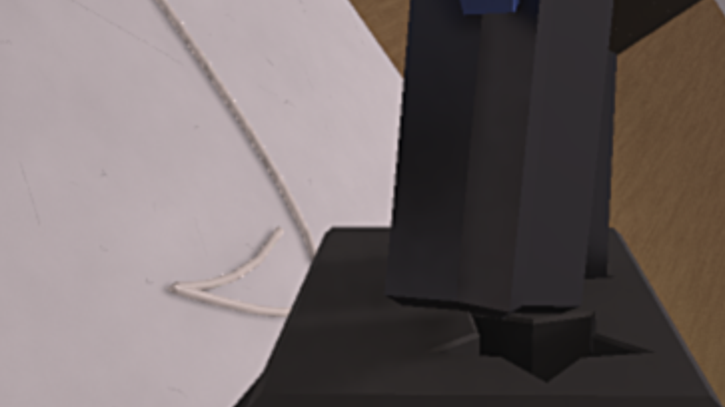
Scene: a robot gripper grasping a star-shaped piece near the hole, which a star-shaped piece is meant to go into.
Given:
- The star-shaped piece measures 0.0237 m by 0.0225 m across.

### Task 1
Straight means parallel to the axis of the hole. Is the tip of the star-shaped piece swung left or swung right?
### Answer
It's swung left.
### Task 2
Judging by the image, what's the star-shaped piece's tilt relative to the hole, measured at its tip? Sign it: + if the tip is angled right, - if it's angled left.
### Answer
-4°
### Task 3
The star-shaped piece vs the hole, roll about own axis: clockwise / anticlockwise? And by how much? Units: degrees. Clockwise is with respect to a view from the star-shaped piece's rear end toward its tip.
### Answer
Anticlockwise, 15°
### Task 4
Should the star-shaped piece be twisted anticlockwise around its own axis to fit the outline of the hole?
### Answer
No
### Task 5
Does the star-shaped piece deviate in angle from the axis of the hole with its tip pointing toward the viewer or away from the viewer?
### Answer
Toward
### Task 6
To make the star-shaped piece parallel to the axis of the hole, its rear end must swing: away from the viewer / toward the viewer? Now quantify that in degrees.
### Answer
Toward, 11°
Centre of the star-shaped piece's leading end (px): (474, 306)
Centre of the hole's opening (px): (537, 339)
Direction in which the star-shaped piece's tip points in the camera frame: [-0.09, 0.99, 0.11]
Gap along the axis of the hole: 4.1 mm
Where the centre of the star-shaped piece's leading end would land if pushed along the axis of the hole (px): (474, 339)
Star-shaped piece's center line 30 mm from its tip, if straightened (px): (477, 46)
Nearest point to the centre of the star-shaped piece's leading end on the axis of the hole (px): (538, 306)
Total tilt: 12°
